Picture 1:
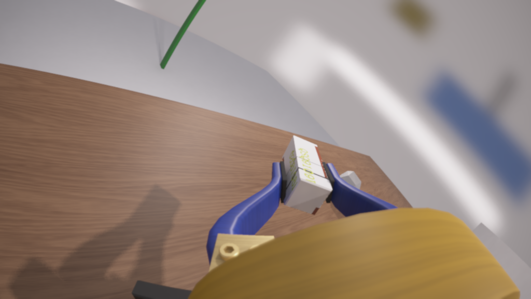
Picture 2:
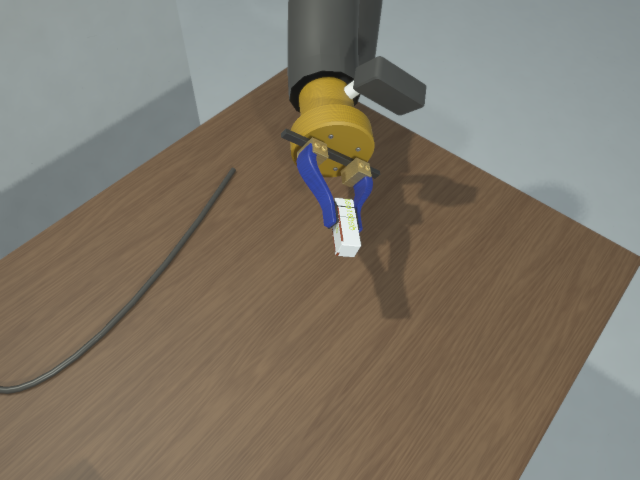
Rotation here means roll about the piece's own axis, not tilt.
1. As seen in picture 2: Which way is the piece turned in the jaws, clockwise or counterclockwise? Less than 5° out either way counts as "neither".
Counterclockwise
